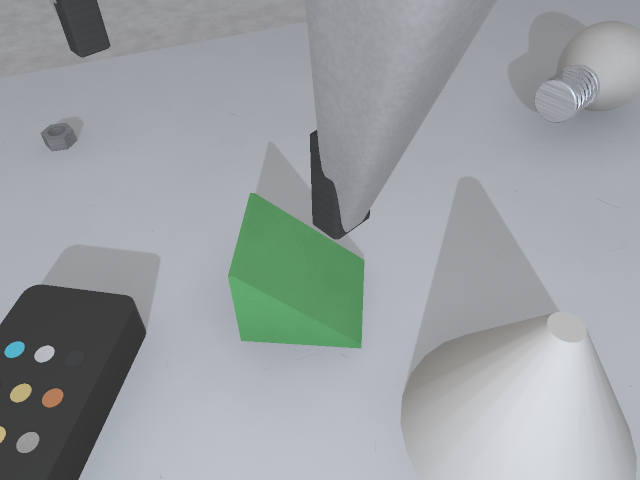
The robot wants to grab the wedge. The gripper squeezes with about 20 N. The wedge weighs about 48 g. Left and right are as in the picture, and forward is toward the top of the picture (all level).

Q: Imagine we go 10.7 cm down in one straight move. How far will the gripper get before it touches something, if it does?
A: All the way
